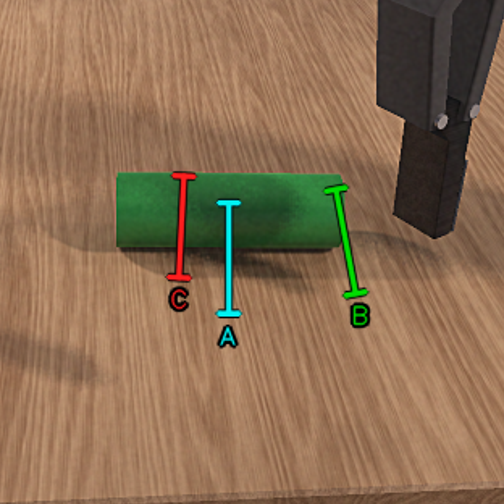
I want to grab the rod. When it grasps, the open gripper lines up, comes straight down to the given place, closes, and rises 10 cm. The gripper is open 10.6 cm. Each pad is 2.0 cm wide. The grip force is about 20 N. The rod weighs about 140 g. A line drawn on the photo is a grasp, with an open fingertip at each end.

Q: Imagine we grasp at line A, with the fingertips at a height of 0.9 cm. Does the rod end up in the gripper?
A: Yes
